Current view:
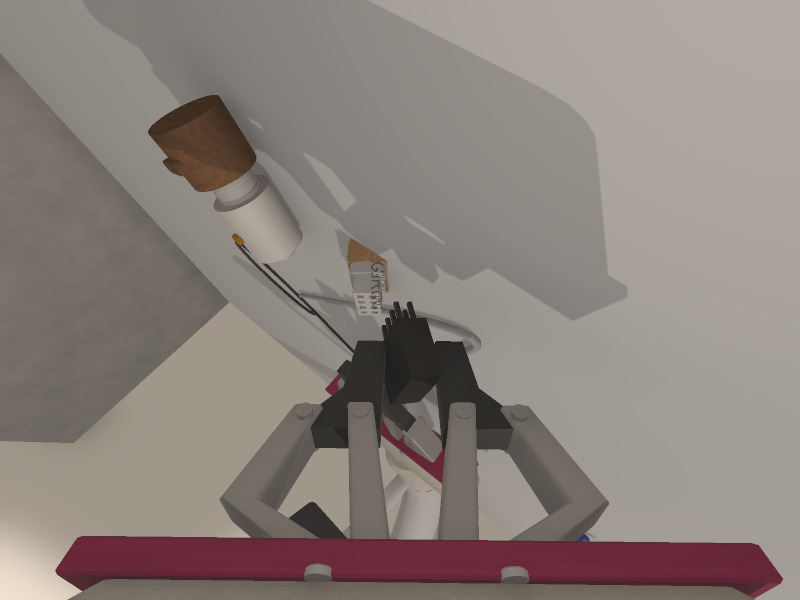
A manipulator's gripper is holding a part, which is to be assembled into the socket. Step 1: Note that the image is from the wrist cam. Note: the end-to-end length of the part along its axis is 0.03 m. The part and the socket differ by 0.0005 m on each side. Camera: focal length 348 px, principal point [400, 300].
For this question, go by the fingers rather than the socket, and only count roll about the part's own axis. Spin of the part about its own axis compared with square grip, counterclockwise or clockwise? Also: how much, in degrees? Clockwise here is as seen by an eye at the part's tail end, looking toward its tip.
19 degrees clockwise
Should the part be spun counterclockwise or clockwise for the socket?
Counterclockwise
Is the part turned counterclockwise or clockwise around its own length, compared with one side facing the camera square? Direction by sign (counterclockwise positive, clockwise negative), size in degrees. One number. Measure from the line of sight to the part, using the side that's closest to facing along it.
-26
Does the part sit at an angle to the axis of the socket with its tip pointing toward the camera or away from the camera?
away
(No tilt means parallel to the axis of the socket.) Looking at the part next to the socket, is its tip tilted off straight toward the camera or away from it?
Its tip is tilted off away from the camera.
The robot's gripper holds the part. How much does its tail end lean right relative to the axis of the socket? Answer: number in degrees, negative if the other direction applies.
13
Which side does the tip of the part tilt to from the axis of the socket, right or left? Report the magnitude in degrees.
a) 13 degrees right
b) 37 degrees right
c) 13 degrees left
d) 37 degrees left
c
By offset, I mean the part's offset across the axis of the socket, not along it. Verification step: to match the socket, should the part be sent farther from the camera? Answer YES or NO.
YES
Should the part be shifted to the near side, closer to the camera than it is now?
No
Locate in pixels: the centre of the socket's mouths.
[367, 305]
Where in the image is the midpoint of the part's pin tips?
[395, 314]
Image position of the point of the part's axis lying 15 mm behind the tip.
[405, 350]
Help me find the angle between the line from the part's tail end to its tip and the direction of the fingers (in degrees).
24
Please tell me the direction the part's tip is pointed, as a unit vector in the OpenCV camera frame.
[-0.22, -0.80, 0.55]
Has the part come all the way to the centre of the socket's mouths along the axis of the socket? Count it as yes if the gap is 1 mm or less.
no
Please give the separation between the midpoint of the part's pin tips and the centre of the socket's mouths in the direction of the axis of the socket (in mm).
14.0
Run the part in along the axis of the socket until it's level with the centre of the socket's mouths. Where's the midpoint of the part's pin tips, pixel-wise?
[396, 282]
